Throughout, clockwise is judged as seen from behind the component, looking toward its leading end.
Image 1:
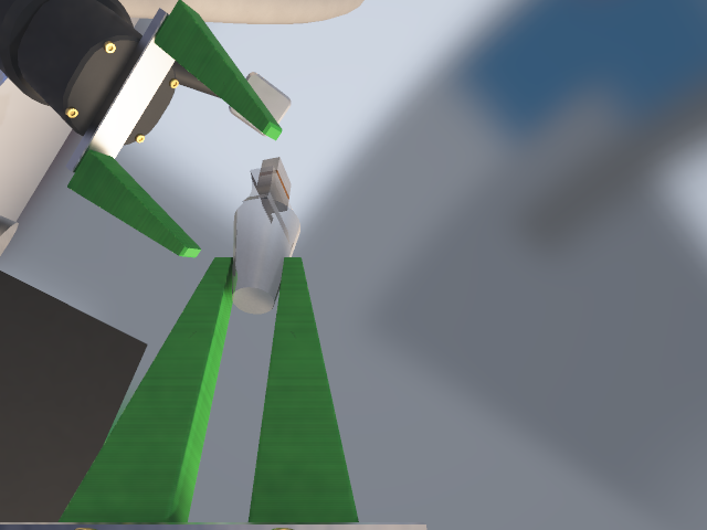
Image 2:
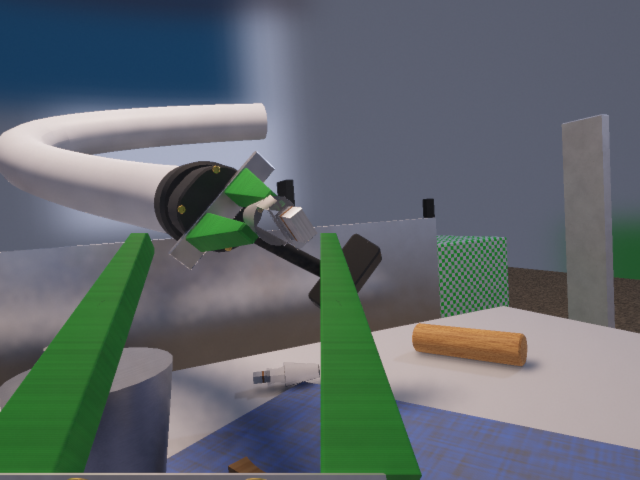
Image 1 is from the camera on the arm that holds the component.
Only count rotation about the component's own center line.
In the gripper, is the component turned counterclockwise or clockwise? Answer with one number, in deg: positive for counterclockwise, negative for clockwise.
13
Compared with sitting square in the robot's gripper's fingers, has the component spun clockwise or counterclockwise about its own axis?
Counterclockwise
